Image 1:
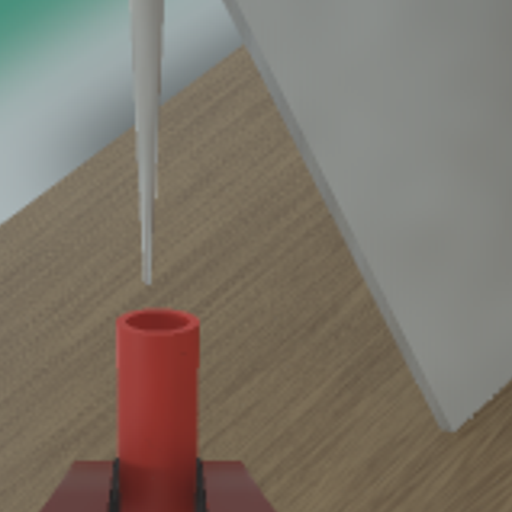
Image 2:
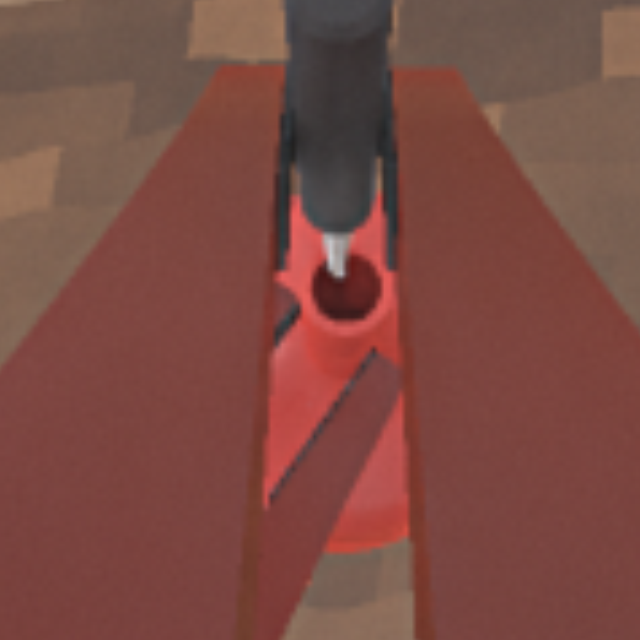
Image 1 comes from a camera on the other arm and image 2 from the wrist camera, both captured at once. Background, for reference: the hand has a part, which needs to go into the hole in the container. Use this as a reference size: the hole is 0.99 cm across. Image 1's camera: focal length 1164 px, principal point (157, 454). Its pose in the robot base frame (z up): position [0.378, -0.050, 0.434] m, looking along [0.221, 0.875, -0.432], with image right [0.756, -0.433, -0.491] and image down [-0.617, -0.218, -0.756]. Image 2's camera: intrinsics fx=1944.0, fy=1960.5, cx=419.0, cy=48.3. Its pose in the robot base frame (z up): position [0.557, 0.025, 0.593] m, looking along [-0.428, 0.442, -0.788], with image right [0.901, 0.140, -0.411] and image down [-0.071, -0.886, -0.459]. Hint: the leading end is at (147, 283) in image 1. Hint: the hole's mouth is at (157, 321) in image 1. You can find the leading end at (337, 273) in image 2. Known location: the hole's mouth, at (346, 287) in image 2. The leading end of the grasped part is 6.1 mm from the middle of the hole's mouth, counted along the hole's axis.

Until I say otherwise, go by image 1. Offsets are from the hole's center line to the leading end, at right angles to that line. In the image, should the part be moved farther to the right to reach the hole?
Yes
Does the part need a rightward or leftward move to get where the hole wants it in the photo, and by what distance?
Rightward, 2 mm
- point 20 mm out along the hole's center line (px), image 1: (157, 193)
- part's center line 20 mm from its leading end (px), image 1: (147, 151)
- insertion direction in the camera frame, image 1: [0.00, 0.91, 0.42]
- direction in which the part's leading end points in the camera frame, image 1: [0.00, 0.91, 0.42]
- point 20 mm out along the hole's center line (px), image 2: (347, 261)
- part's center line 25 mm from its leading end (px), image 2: (337, 238)
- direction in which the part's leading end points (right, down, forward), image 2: [-0.04, 0.28, 0.96]
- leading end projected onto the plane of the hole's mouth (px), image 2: (336, 281)
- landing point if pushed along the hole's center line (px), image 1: (147, 321)
